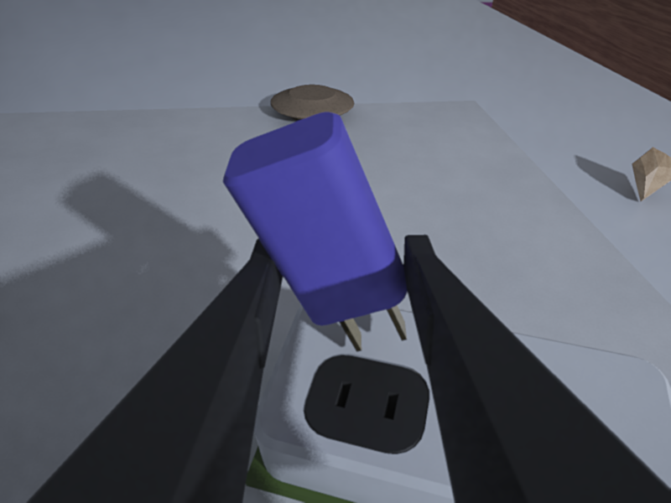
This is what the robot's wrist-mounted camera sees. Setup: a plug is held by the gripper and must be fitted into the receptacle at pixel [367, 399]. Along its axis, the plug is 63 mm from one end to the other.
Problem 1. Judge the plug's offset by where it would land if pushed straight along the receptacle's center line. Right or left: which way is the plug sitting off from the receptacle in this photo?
right

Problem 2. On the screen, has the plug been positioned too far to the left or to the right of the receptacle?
It has been positioned too far to the right.

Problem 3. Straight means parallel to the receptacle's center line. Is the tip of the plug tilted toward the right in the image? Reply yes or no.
yes

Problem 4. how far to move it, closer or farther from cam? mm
closer, 15.4 mm

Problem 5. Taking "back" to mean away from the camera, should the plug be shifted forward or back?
forward

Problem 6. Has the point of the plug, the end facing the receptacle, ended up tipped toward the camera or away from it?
Toward the camera

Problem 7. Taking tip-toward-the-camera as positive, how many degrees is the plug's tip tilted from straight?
3 degrees

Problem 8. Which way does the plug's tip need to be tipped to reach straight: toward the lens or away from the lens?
Away from the lens, by 3°.

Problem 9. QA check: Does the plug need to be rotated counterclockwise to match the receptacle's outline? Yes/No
No

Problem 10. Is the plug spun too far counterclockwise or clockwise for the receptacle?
Counterclockwise
